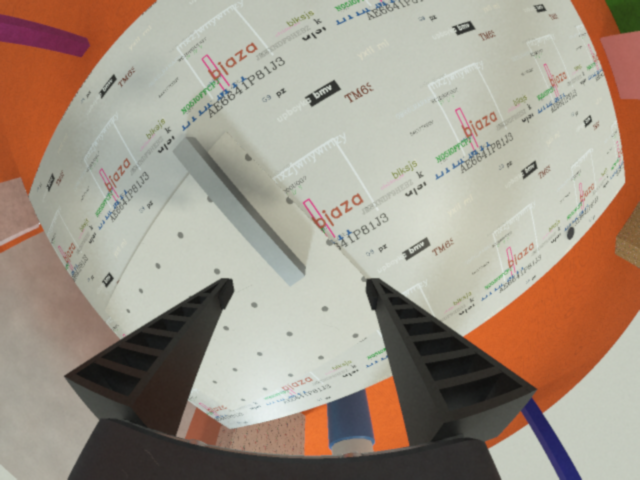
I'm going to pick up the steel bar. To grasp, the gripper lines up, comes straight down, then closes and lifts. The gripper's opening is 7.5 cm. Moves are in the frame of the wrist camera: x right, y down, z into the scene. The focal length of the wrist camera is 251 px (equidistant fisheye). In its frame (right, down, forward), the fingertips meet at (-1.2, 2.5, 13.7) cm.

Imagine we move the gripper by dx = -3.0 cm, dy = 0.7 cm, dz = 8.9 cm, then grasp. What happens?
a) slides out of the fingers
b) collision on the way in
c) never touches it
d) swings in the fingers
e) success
c

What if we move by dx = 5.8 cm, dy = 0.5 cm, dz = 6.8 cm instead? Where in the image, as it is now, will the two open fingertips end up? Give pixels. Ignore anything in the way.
(330, 276) and (416, 274)

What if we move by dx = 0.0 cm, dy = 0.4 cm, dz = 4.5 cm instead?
(253, 279) and (354, 278)

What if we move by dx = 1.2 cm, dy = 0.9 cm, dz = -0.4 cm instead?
(252, 303) and (387, 302)

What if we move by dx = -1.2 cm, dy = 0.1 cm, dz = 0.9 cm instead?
(221, 283) and (342, 284)

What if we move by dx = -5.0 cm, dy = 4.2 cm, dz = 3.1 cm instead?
(190, 328) and (285, 335)

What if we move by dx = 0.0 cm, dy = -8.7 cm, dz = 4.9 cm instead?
(256, 161) and (353, 159)

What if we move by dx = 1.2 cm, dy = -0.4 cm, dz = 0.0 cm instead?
(253, 277) and (386, 276)

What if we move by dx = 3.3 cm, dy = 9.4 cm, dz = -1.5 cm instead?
(293, 434) and (411, 425)
